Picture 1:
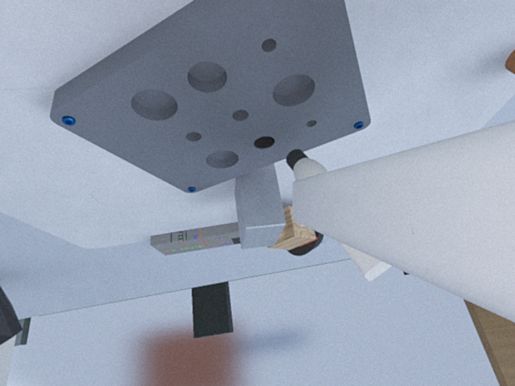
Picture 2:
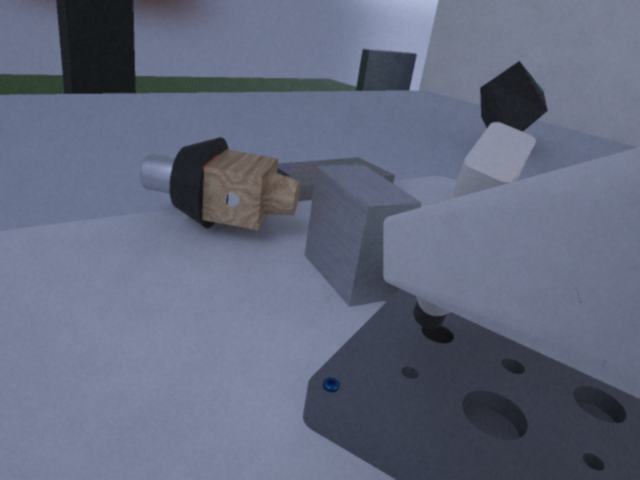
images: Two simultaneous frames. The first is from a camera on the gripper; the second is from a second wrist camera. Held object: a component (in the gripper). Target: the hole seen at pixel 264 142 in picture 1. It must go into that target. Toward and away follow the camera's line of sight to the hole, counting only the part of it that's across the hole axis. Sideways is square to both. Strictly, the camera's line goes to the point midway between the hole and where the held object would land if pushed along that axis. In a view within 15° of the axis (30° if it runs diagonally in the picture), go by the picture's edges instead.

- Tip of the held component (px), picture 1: [294, 156]
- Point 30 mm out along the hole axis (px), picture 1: [275, 202]
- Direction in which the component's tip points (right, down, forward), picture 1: [-0.41, -0.64, 0.66]
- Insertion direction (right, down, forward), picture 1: [-0.14, -0.89, 0.43]
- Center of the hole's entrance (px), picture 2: [437, 333]
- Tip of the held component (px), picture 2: [428, 315]
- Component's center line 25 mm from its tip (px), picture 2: [452, 260]
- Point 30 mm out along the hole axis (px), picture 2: [464, 244]
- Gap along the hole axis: 0.012 m
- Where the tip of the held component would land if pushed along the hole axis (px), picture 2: [418, 349]
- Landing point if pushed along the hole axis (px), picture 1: [289, 135]
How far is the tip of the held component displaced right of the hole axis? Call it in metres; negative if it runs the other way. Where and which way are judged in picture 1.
0.012
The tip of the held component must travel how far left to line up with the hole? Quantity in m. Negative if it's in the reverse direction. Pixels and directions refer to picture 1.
0.012
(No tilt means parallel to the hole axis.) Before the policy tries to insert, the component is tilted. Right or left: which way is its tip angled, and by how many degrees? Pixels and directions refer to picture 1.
Left, 19 degrees
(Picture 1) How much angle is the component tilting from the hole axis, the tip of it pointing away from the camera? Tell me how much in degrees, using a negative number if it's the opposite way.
16
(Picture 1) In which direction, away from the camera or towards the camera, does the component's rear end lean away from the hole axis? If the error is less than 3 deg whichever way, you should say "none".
Towards
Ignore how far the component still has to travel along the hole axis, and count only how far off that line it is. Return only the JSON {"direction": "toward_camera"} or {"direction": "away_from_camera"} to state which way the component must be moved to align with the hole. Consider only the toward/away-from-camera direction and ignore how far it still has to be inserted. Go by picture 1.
{"direction": "away_from_camera"}
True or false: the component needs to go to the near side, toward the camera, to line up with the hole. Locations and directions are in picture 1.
False
